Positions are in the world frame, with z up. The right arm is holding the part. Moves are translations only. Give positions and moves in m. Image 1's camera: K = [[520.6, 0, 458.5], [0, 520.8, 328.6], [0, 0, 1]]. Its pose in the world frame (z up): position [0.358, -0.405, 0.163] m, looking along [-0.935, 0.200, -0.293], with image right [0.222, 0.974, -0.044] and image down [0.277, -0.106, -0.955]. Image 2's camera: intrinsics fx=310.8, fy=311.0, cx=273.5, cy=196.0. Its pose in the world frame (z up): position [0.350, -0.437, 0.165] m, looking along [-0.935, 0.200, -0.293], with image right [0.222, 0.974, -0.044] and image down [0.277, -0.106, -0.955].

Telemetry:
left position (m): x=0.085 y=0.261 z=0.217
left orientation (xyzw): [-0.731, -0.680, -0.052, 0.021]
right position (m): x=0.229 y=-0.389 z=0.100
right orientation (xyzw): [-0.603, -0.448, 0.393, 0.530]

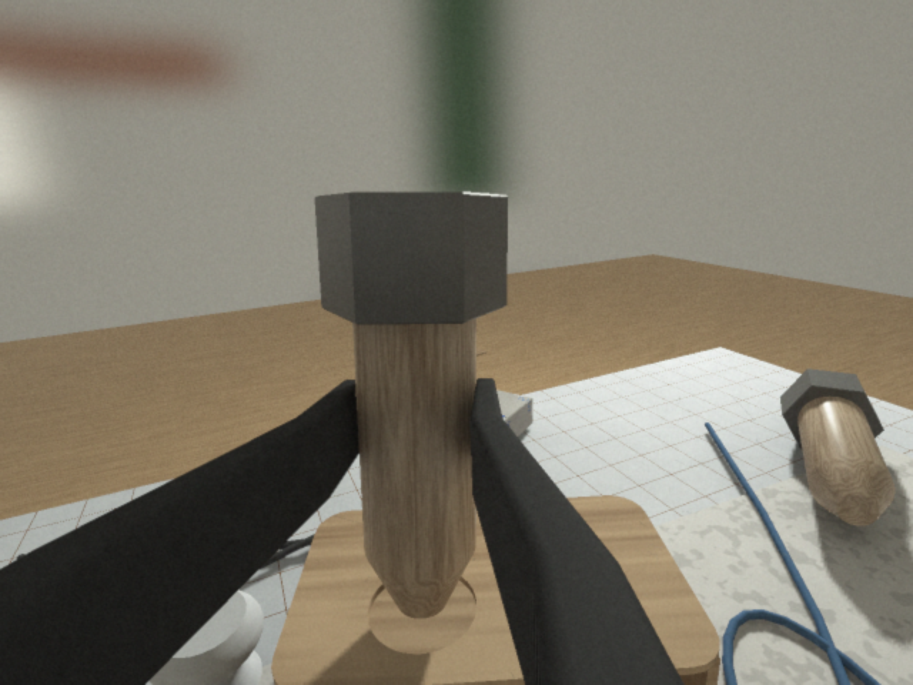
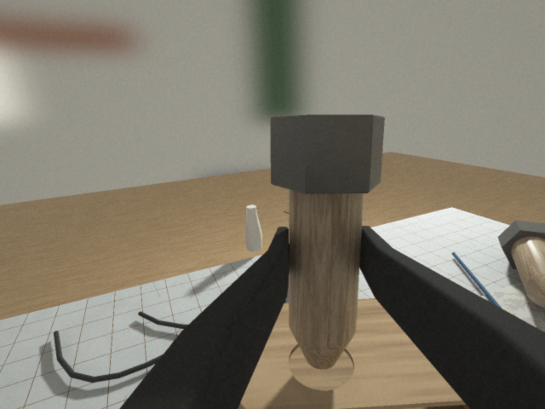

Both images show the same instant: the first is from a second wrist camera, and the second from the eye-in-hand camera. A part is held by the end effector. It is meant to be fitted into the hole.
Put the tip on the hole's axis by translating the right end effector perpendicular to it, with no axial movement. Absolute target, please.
x=0.229 y=-0.389 z=0.100
